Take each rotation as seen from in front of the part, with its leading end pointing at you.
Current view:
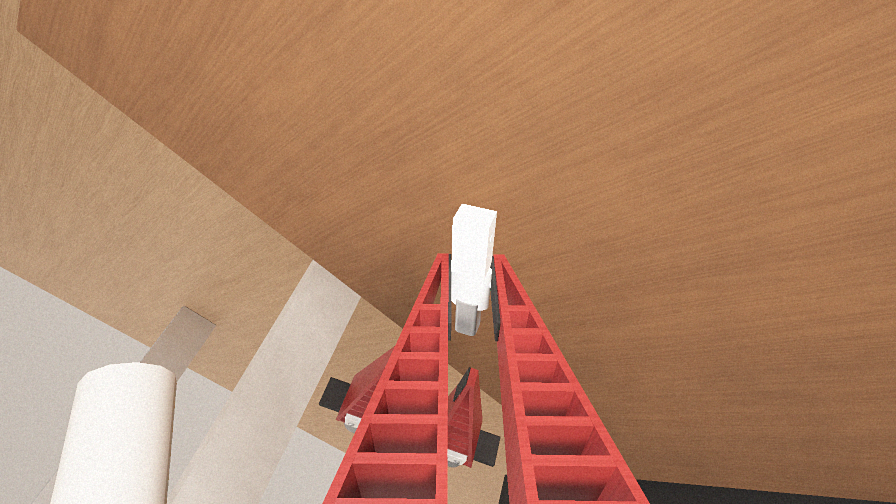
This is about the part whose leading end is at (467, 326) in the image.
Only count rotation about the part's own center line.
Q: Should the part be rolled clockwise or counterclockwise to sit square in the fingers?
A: Clockwise

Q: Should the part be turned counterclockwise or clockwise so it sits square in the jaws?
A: Clockwise
